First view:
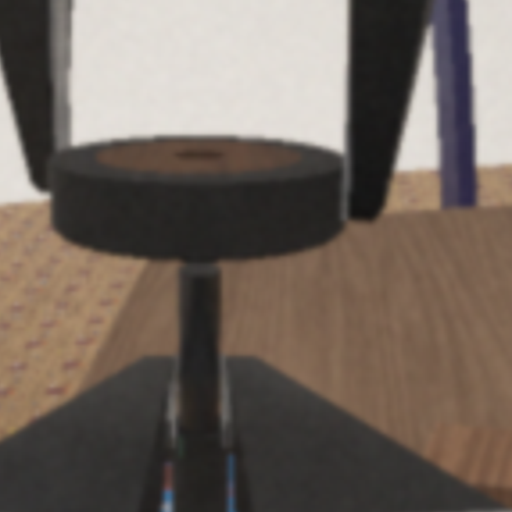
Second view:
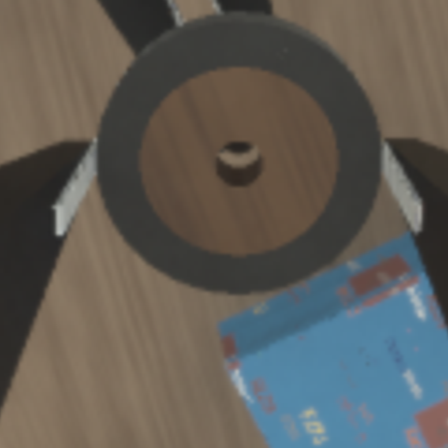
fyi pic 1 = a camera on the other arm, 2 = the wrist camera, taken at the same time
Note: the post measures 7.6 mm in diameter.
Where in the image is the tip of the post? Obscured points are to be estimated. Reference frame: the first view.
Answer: (199, 269)

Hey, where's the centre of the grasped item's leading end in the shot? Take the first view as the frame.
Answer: (198, 223)

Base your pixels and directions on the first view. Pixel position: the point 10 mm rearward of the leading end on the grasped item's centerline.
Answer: (198, 165)

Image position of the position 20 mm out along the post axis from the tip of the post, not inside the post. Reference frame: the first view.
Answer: (199, 155)

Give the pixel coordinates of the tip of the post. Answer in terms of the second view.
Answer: (238, 135)

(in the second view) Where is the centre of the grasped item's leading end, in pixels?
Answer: (238, 144)

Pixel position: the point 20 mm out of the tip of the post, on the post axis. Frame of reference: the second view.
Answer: (238, 164)

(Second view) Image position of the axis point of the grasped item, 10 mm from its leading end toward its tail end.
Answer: (238, 161)

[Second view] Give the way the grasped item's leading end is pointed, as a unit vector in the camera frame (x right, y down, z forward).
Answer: [-0.01, -0.17, 0.99]

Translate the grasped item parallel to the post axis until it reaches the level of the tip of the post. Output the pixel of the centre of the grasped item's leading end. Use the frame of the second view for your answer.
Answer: (238, 133)

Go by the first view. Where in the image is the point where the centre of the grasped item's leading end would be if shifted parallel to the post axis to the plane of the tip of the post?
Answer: (198, 269)

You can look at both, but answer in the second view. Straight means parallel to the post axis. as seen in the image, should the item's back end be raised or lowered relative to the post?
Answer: it should be raised.

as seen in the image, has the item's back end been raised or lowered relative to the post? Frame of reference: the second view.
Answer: it's been lowered.
